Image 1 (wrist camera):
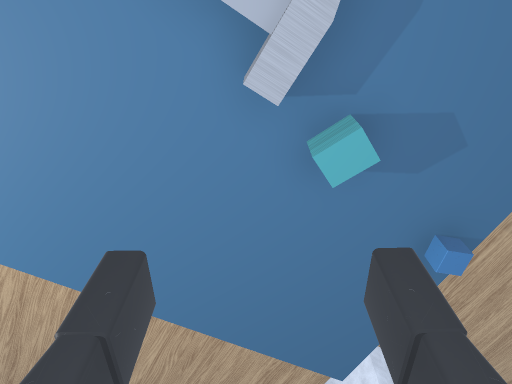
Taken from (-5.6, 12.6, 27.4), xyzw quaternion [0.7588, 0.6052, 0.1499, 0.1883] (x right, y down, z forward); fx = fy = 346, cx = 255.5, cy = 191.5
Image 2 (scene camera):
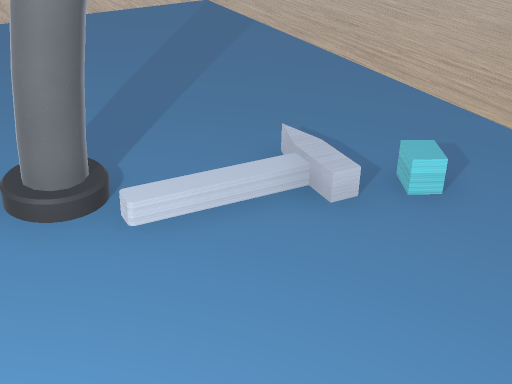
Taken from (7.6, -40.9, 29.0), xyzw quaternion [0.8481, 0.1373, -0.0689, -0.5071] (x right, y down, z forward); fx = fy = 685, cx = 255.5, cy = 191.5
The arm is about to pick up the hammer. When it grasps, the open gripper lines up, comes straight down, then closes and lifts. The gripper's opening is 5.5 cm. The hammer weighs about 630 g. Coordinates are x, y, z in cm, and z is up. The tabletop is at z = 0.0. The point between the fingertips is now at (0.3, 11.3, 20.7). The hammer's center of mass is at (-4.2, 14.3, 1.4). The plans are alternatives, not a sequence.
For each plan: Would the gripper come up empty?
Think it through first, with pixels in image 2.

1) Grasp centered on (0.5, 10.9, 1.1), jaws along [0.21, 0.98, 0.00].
Open fingertips: (340, 207) and (365, 181)
Their height above the table: 1.1 cm
Way in: clear.
The fingers overlap it by 1.8 cm from their tips.
They meet a corner or a slope.
That's too steep for friction to hold.
Answer: Yes

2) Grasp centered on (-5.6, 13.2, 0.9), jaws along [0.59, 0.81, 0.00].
Open fingertips: (267, 181) and (314, 165)
Their height above the table: 0.9 cm
Way in: a finger hits the hammer at (329, 147).
Answer: Yes
